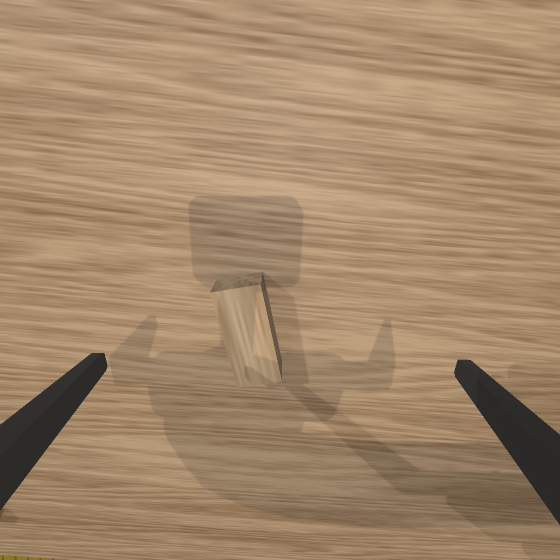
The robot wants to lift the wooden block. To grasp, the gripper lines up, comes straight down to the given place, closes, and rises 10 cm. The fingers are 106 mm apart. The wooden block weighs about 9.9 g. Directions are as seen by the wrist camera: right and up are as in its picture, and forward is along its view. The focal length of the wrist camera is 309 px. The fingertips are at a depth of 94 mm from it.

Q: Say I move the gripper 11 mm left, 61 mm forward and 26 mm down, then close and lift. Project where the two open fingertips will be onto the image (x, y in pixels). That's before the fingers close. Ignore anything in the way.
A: (152, 380) and (363, 384)

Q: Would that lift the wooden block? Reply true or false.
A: false
